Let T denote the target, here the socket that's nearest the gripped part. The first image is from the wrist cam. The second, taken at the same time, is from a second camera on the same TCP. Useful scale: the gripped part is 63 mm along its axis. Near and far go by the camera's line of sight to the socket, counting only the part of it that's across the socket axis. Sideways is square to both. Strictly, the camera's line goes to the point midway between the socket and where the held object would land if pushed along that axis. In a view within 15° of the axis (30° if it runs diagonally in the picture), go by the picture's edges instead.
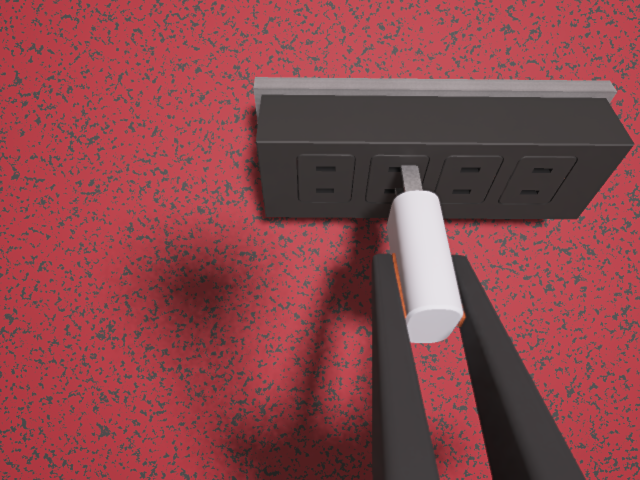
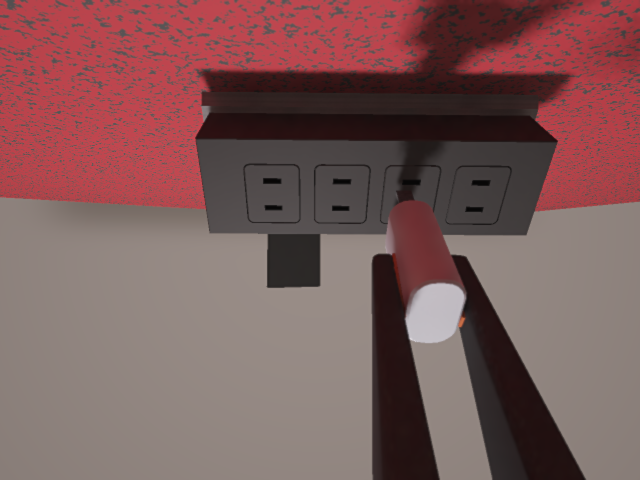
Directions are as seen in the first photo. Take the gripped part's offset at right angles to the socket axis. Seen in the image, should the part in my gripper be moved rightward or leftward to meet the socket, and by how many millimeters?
Leftward, 4.2 mm

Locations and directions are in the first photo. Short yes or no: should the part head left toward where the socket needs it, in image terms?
Yes

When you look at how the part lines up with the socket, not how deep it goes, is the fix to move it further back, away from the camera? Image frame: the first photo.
Yes
